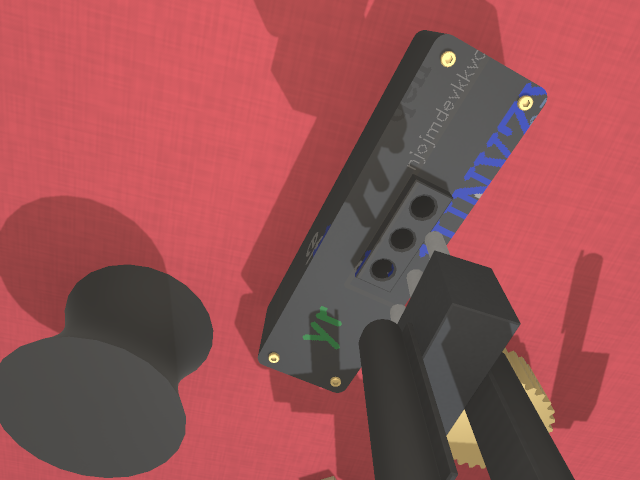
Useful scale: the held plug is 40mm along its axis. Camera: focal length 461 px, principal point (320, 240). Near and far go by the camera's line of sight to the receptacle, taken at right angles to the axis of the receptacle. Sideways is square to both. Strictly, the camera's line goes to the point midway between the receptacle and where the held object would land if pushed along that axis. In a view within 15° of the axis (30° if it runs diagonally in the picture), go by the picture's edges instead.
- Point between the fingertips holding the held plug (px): (432, 349)
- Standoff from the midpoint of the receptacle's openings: 20.8 mm

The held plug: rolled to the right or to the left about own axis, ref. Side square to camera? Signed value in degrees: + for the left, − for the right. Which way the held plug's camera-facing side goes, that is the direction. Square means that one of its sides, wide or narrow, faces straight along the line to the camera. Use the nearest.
-34.3
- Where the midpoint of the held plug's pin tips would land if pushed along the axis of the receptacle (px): (403, 242)
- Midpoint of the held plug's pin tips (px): (415, 276)

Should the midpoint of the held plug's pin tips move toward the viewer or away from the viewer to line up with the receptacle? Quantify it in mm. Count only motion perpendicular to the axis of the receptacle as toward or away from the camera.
Toward, 0.9 mm

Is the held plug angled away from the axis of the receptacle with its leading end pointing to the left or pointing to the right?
Right

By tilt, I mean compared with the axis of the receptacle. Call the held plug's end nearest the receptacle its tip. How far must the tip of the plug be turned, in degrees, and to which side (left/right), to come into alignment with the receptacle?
2.9 degrees, left
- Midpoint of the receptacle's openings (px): (402, 239)

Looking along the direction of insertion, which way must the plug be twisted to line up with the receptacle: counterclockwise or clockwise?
clockwise

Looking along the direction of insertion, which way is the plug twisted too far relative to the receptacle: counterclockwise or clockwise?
counterclockwise

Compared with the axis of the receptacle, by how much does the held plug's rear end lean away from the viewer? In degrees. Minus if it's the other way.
0.0
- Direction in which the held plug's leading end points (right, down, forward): [0.06, -0.46, 0.89]
